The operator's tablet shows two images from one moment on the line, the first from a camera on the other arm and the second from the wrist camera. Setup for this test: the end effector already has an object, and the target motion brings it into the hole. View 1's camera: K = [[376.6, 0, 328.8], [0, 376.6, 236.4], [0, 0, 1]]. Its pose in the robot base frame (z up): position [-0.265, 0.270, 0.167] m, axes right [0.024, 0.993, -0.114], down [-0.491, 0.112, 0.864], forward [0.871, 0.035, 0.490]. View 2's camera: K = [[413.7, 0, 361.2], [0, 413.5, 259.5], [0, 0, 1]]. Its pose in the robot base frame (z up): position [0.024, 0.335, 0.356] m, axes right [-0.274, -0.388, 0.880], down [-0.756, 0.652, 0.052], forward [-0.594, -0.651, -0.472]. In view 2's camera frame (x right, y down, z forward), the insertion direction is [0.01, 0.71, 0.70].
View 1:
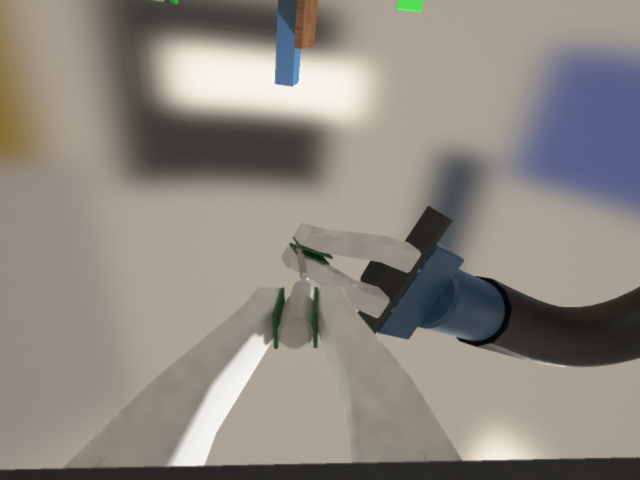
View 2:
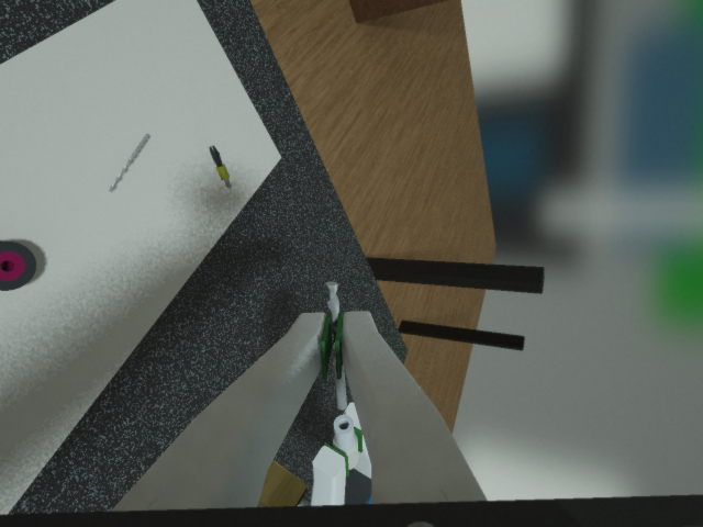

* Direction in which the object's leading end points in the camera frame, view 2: [0.02, 0.80, 0.59]
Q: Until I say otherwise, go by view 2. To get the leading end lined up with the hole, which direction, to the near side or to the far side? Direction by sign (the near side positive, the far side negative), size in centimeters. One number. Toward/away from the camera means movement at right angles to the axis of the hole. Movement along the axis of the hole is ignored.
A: +0.01
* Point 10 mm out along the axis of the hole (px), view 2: x=342, y=414
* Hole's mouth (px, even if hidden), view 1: x=302, y=289
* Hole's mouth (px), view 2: x=343, y=424
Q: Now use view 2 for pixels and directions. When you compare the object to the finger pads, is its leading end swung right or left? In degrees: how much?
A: 0°
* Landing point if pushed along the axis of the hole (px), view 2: x=343, y=424
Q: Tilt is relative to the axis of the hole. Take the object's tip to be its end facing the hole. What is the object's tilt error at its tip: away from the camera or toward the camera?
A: The tip is off by 8° toward the camera.
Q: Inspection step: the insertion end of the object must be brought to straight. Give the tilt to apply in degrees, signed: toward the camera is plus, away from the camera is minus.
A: -8°
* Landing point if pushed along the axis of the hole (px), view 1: x=302, y=289
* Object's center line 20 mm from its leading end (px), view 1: x=301, y=261
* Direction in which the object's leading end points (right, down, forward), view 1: [0.13, 0.30, -0.94]
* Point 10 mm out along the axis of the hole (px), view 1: x=303, y=282
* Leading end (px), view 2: x=342, y=406
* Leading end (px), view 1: x=304, y=277
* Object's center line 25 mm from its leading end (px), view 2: x=338, y=366
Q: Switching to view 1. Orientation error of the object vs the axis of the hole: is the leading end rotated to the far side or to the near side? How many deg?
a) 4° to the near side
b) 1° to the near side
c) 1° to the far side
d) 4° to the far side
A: d
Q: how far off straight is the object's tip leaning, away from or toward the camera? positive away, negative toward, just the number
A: +4°
